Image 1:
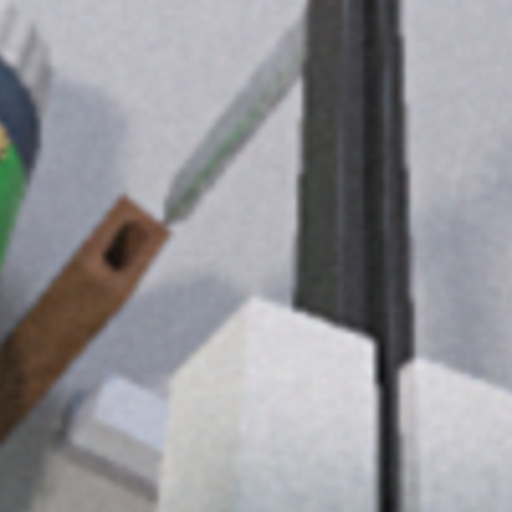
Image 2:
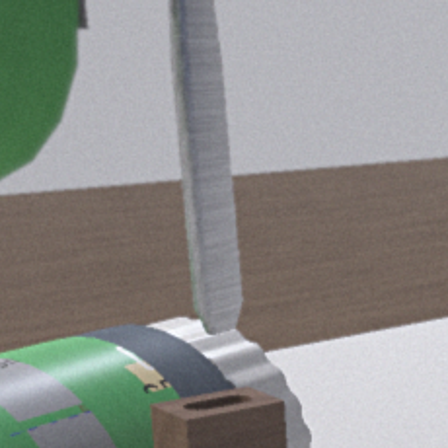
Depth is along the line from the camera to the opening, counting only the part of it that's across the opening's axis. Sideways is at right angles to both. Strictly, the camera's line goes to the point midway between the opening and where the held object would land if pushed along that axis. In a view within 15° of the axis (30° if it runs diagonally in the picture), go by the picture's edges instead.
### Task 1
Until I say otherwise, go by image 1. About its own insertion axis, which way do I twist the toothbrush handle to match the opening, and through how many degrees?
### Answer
Clockwise, through 22 degrees.
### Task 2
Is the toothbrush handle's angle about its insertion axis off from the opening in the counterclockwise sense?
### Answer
Yes.
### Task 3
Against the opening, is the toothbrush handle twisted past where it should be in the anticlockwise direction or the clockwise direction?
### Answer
anticlockwise
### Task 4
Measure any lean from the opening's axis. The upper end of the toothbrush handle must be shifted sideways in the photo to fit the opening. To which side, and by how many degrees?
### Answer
Right, 2°
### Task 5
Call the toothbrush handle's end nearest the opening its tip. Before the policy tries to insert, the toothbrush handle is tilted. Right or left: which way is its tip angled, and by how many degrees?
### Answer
Right, 2 degrees
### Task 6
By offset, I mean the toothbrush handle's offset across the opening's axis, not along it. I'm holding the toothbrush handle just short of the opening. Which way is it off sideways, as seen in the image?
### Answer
Right.
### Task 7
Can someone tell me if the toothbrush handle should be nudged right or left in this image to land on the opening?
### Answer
It should be nudged left.
